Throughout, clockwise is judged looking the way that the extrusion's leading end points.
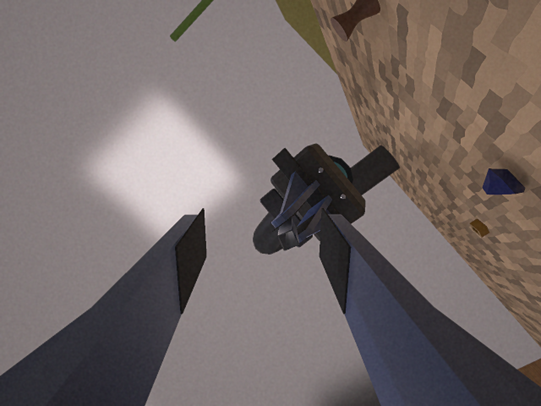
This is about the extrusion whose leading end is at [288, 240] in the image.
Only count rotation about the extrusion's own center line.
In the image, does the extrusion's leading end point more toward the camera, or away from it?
toward

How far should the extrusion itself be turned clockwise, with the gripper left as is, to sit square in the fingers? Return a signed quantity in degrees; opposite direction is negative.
15

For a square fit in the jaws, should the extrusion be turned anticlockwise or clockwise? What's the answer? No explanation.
clockwise
